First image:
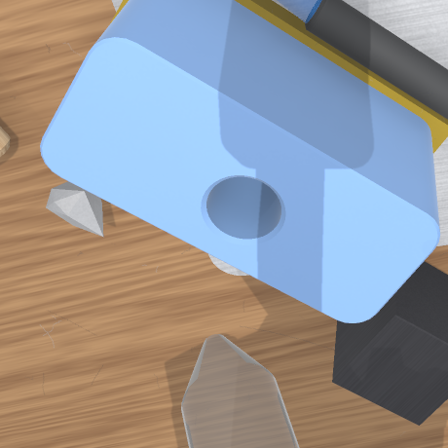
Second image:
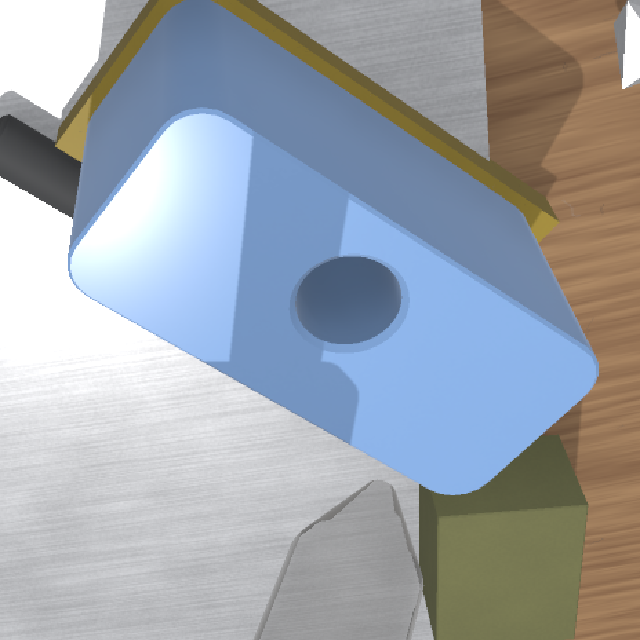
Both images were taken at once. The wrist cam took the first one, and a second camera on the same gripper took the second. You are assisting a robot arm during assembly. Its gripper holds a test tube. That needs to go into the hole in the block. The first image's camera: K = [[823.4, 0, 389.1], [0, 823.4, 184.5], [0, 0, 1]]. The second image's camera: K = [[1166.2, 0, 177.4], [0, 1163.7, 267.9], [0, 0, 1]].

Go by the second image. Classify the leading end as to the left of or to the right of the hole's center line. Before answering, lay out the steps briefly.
Leading end at x=380, y=492, hole at x=349, y=305
Gap along the axis ≈ 48.6 mm
Pushed straight in, it lands at x=341, y=305
Its miss has a component of 8.2 px to the left
Scale that way ≈ 5.59 px/mm
Offset = 8.2 / 5.59 = 1.5 mm
Answer: left
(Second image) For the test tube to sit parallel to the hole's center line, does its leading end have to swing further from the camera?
no
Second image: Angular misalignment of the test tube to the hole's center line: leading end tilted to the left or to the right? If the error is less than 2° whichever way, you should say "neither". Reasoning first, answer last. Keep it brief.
Leading end at x=380, y=492
20 mm back along its center line: x=348, y=590
If it were straight, that would be at x=403, y=598
The difference has a component of 51.6 px to the left
At about 7.67 px/mm, that's 51.6 / 7.67 = 6.7 mm
Its tail end leans asin(6.7 / 20) = 20° that way, so its leading end points to the right
Answer: right
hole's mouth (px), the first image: x=243, y=211
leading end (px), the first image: x=214, y=342
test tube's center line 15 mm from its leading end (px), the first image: x=229, y=393
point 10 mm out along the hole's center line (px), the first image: x=237, y=234
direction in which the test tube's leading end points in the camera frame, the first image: [-0.35, -0.50, 0.79]
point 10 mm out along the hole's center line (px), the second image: x=356, y=337
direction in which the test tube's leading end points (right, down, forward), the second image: [0.35, -0.50, 0.80]
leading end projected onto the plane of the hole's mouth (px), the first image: x=249, y=210
